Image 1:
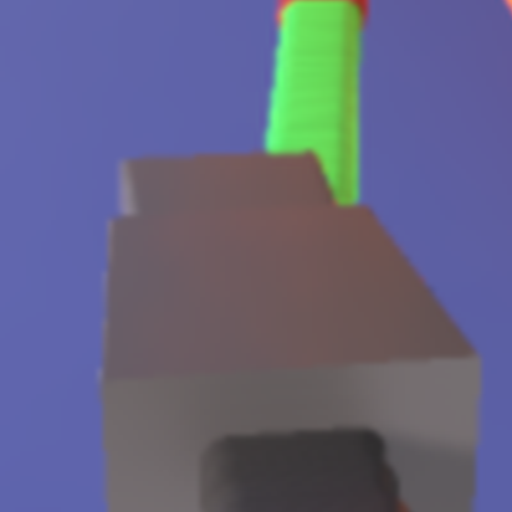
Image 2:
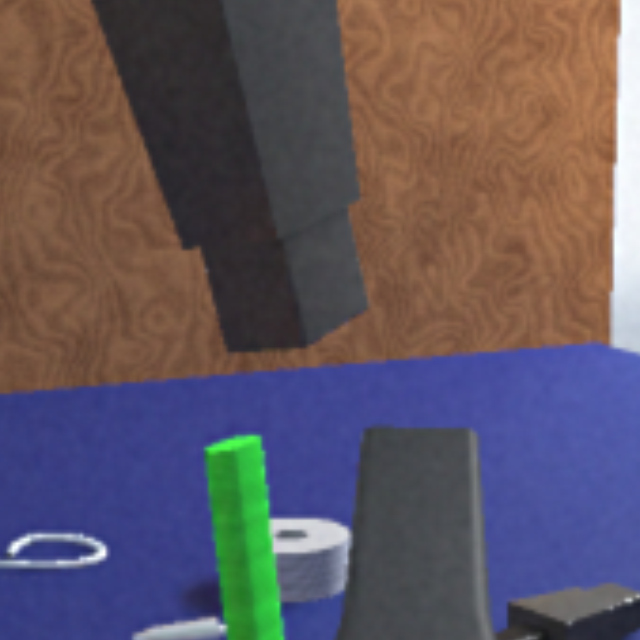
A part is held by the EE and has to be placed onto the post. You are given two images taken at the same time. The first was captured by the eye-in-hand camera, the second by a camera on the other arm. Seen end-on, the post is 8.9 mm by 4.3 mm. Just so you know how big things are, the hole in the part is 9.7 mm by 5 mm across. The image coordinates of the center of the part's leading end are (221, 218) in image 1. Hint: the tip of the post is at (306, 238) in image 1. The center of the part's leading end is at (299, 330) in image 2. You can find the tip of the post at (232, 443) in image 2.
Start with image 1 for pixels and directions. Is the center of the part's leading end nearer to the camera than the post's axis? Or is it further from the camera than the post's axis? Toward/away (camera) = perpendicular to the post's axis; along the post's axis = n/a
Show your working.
Image 1: leading end at (221, 218), post at (306, 238)
Image 2: leading end at (299, 330), post at (232, 443)
Let g be the gap along the axis, d the offset away from image 1's camera, and s the offset to the right in image 1
s ≈ -7.5 mm
In image 1 it looks -1.1 mm out along the axis: 0.39 g + 0.92 d + 0.05 s = -1.1
In image 2 it looks 12.9 mm out along the axis: 0.98 g + 0.12 d - 0.13 s = 12.9
Solving: g = 12.9 mm, d = -6.3 mm
Final answer: Nearer
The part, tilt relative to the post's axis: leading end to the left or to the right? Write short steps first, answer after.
Leading end at (221, 218)
30 mm back along its center line: (269, 391)
If it were straight, that would be at (194, 380)
The difference has a component of 75.4 px to the right
At about 14.18 px/mm, that's 75.4 / 14.18 = 5.3 mm
Its rear end leans asin(5.3 / 30) = 10° that way, so its leading end points to the left
Final answer: Left
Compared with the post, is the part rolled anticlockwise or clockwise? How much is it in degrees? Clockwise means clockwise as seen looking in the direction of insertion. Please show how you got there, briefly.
Across its leading end, its midline runs from (121, 223) to (319, 213)
Matched to the post, that would run from (122, 227) to (319, 210)
So it's rolled about 2° clockwise
Final answer: Clockwise, 2 degrees
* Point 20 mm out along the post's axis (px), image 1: (299, 333)
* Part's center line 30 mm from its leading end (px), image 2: (241, 83)
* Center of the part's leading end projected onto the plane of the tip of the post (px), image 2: (310, 433)
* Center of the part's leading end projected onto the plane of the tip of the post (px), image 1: (230, 163)
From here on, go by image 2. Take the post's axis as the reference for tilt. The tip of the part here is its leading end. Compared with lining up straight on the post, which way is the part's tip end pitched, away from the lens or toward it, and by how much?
Away from the lens, 7°
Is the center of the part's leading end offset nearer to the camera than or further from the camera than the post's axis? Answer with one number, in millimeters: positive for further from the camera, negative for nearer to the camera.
1.5
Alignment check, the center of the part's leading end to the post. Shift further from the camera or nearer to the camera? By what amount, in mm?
Nearer, 1.5 mm
